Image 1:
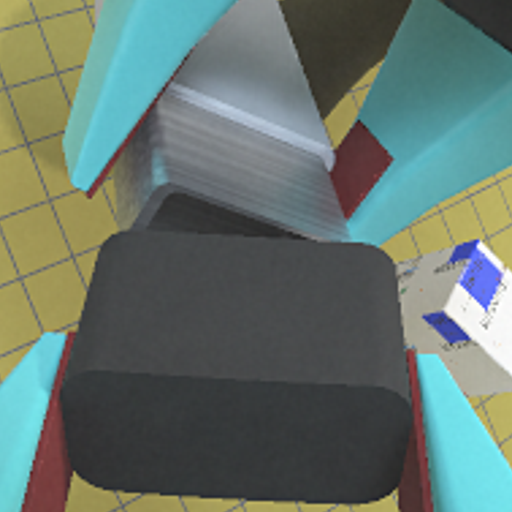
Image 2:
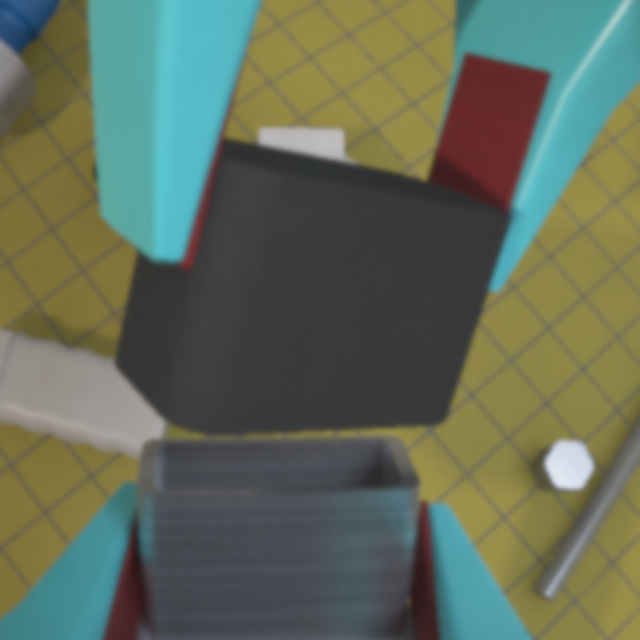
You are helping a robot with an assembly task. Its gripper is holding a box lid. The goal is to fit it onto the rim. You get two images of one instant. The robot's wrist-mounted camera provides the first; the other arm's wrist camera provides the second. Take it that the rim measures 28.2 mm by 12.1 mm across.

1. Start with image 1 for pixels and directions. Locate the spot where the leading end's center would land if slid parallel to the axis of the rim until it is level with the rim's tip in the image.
x=235, y=250
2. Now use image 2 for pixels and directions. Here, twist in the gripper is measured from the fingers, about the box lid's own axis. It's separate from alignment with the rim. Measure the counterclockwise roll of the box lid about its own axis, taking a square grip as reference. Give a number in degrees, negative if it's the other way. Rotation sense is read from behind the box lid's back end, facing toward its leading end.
0
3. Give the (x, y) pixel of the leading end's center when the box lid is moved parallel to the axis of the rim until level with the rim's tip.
x=286, y=464
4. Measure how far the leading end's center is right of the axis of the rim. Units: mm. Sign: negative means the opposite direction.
1
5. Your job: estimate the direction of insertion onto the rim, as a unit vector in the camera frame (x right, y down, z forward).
[-0.06, 0.94, 0.33]
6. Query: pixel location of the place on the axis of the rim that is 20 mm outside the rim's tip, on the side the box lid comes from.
x=281, y=274
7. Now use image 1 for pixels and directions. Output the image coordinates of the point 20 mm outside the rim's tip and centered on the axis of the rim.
x=270, y=379
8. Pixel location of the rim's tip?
x=241, y=253
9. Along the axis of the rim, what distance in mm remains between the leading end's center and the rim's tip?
8 mm
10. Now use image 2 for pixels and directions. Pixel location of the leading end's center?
x=288, y=392
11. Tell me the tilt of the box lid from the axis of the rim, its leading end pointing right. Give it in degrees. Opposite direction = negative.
-13
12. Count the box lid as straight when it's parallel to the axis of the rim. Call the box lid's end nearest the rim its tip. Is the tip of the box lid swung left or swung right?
It's swung left.
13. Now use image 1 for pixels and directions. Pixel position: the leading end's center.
x=245, y=296
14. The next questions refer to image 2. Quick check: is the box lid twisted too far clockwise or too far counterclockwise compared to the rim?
counterclockwise
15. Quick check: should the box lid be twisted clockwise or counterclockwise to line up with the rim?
clockwise
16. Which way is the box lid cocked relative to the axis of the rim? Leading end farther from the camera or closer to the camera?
Closer
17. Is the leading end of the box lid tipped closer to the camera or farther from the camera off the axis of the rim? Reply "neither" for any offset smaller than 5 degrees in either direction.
neither
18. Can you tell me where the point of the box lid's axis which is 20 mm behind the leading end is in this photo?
x=342, y=197
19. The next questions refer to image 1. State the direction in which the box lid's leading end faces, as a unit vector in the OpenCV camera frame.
[-0.03, -0.53, 0.85]
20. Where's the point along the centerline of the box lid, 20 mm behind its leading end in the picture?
x=236, y=425
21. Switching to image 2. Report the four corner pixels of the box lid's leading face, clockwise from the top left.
x=99, y=354, x=364, y=359, x=462, y=426, x=177, y=440
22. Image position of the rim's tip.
x=276, y=463
